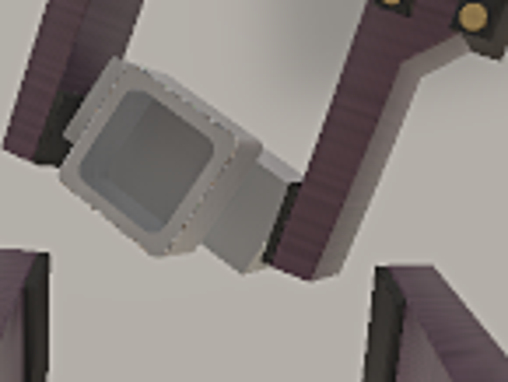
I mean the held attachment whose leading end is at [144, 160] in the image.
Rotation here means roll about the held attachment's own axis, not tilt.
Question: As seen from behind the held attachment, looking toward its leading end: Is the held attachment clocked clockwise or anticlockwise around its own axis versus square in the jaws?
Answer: anticlockwise

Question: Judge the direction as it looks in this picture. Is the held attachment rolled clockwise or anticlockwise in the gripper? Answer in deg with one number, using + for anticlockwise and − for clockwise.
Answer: -14

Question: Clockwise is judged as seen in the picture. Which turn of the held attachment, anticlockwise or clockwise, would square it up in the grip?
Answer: anticlockwise

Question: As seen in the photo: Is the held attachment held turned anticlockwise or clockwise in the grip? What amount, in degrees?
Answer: clockwise, 14°
